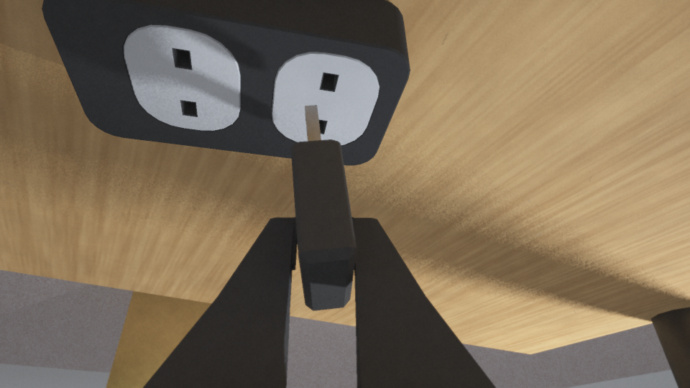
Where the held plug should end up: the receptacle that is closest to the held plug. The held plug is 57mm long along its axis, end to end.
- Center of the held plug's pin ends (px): (312,133)
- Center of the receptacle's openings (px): (323,105)
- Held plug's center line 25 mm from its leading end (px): (318,193)
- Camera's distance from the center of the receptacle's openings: 15.3 cm
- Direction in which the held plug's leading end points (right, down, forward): [-0.12, -0.84, 0.53]
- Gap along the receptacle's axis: 9.4 mm
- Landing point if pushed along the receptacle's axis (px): (313,113)
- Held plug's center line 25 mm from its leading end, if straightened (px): (309,192)
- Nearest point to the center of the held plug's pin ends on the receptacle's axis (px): (323,125)
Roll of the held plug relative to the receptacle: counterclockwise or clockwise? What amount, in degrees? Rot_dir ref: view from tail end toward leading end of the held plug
10° counterclockwise
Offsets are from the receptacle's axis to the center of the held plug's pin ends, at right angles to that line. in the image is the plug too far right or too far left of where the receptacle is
too far left
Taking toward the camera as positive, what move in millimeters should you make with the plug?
4.2 mm
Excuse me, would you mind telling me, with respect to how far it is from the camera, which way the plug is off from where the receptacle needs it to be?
Too far from the camera
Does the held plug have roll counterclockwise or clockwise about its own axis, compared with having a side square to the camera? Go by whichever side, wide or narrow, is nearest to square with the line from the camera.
Clockwise
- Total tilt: 7°
